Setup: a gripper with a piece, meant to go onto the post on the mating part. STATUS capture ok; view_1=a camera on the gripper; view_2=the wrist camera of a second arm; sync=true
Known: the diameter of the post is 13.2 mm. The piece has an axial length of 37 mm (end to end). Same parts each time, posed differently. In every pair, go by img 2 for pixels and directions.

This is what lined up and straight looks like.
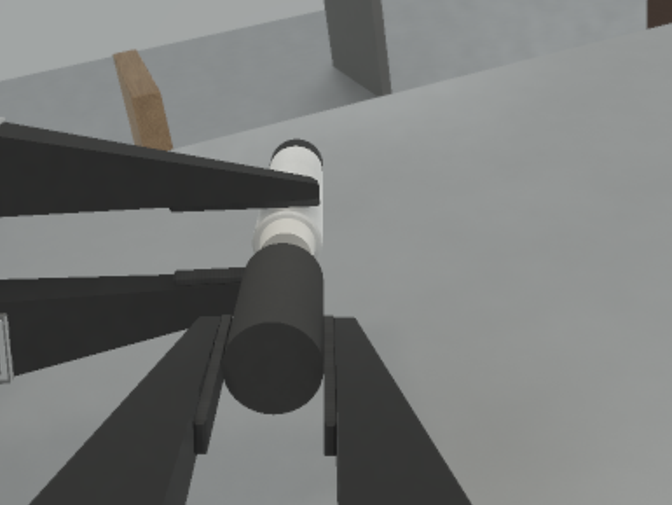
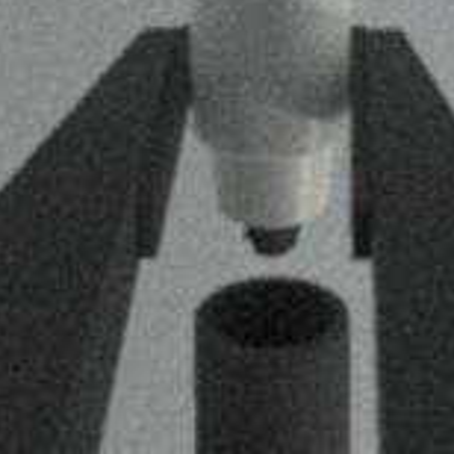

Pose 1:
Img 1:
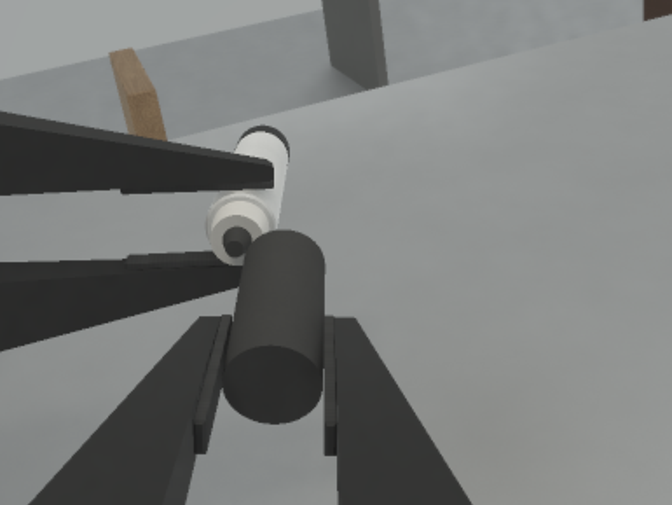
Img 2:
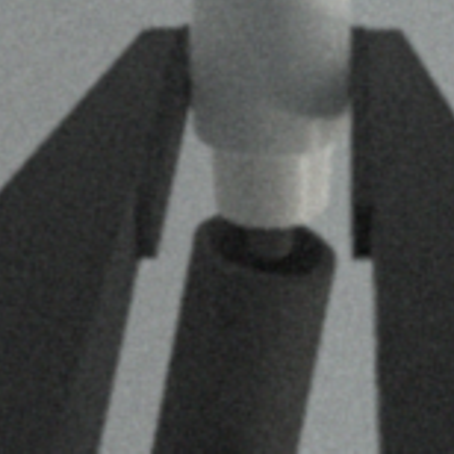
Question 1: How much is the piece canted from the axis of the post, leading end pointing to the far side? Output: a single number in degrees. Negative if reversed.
0

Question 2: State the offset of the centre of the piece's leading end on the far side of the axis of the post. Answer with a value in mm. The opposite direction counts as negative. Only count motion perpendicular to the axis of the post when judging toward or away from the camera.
11.0
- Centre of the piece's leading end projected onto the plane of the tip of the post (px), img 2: [265, 203]
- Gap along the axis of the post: 5.0 mm
